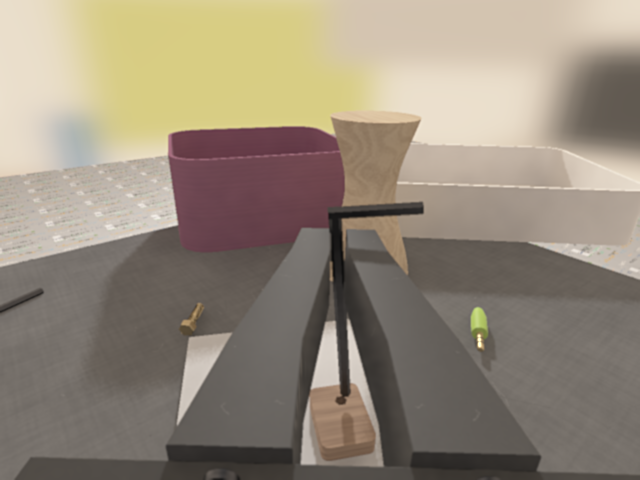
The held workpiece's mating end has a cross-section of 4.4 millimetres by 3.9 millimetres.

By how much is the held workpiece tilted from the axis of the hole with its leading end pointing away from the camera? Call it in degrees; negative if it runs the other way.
2.0
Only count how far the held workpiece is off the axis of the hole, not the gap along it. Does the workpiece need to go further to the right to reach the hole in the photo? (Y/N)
N
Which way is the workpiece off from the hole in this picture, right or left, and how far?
Right, 1.8 mm
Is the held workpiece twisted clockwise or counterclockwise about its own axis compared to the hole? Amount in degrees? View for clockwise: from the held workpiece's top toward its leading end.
Unclear from this view: somewhere between 35.0 deg clockwise and 7.0 deg clockwise. I'd look again from closer, or from another side.
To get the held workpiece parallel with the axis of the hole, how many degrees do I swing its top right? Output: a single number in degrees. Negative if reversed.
4.8
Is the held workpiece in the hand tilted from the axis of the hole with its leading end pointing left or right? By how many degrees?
4.8 deg right
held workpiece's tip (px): (345, 393)
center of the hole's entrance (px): (340, 400)
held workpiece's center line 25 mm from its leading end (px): (342, 346)
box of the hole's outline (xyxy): [334, 395, 346, 405]
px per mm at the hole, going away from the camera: 1.9
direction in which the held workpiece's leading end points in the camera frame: [0.07, 0.90, 0.44]
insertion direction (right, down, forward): [-0.02, 0.91, 0.42]
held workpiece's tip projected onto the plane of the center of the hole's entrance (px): (345, 400)
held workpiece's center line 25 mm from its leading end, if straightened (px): (348, 344)
